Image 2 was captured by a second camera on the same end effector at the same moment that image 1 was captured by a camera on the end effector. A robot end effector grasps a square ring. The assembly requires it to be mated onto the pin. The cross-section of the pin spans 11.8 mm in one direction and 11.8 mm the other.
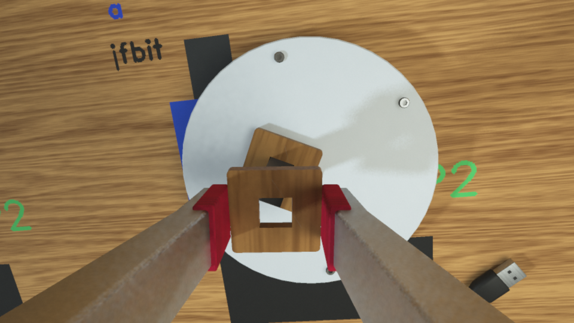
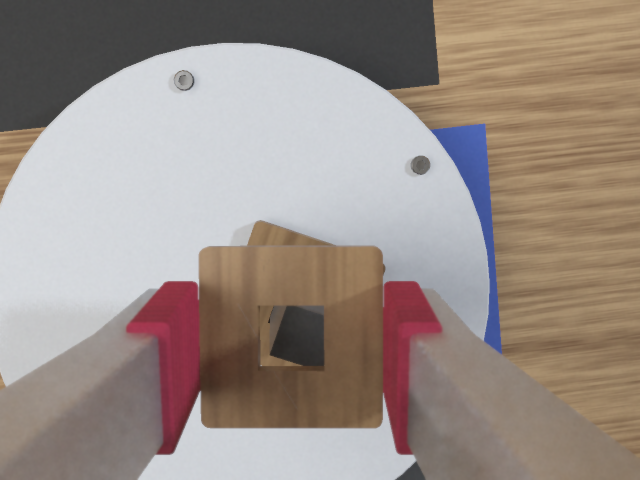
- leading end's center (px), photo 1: (275, 208)
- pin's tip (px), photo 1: (271, 190)
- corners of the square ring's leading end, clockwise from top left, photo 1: (228, 166), (321, 165), (319, 245), (233, 247)
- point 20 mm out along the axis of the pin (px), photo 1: (264, 209)
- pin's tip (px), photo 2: (304, 338)
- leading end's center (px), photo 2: (292, 334)
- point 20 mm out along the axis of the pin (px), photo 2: (309, 369)
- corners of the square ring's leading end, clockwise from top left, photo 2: (202, 245), (381, 245), (381, 421), (205, 421)
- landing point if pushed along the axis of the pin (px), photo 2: (290, 321)
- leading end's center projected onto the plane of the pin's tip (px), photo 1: (278, 199)
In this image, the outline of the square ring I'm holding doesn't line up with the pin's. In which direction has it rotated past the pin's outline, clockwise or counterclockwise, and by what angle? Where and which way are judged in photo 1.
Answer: Counterclockwise, 19°.
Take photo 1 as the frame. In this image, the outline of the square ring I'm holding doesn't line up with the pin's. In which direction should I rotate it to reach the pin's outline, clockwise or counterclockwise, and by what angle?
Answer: Clockwise, 19°.
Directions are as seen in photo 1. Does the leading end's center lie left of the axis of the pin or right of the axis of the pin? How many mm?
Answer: right, 3.9 mm
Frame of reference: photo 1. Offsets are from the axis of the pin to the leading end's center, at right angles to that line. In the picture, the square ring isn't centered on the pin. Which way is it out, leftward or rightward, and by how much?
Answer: Rightward, 3.9 mm
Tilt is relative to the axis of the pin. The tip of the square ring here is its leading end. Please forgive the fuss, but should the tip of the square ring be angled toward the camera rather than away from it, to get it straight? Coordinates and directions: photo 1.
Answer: No
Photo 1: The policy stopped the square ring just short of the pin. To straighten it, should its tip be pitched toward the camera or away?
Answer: Its tip should be pitched away from the camera.
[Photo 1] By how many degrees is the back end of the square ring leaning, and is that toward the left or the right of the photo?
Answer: 6°, toward the right.
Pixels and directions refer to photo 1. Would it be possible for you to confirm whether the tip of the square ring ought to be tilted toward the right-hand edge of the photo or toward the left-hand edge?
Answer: It ought to be tilted toward the right-hand edge.
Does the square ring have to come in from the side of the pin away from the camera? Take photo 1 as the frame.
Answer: Yes
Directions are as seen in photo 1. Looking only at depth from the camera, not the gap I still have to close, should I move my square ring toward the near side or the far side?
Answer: Toward the near side.
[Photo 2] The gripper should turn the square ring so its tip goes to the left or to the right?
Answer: So the tip goes to the left.
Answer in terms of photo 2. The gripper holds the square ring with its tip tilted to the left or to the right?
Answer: The tip is tilted to the right.
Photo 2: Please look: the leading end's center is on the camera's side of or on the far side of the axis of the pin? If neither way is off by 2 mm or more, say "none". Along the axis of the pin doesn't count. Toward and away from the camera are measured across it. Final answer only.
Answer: camera's side
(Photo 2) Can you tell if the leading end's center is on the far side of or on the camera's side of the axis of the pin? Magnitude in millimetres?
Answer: camera's side, 4.0 mm
